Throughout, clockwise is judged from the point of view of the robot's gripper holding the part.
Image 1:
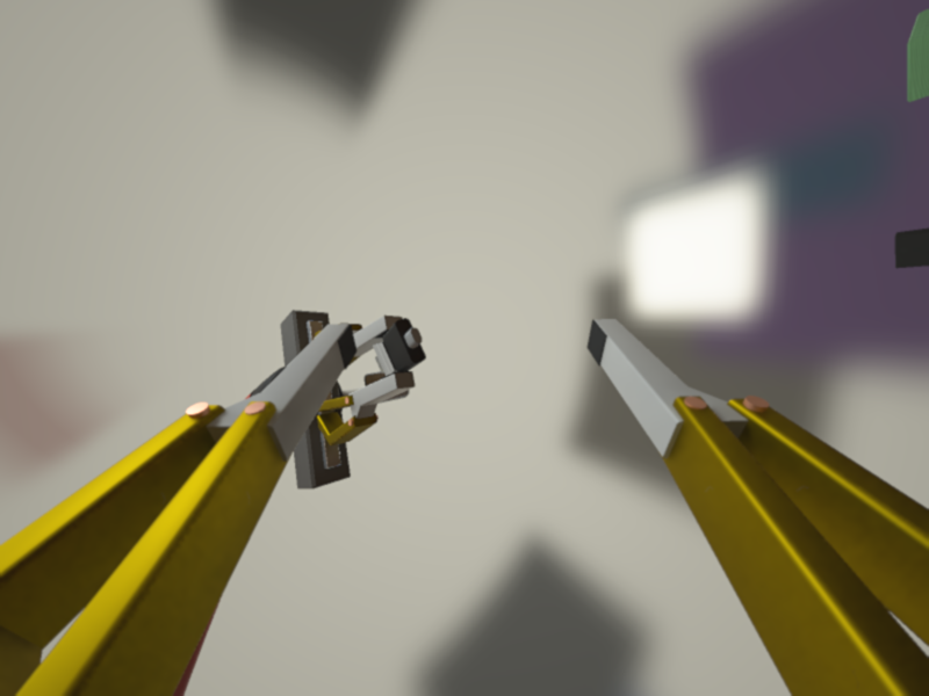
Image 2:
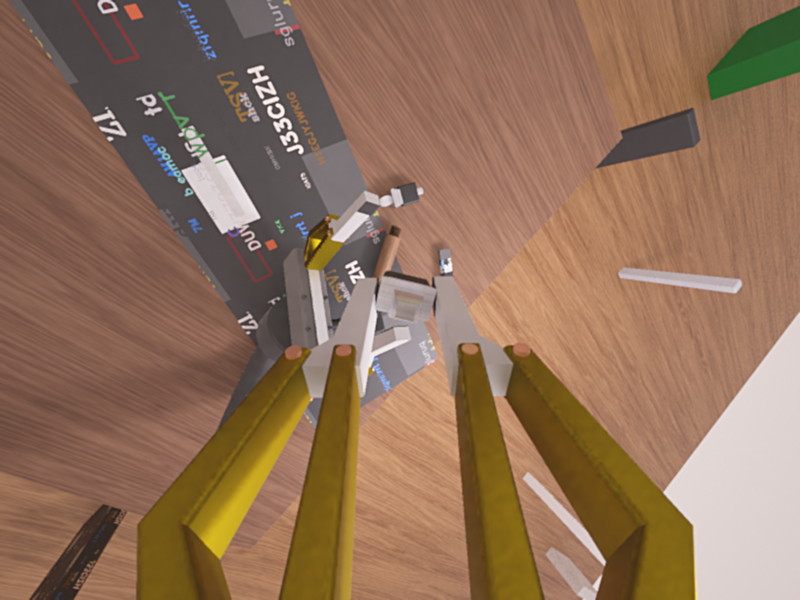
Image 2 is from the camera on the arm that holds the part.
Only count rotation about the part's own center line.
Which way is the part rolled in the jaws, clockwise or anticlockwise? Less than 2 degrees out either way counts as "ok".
clockwise

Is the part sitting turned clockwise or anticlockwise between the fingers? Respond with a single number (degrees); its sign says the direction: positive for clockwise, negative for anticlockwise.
14
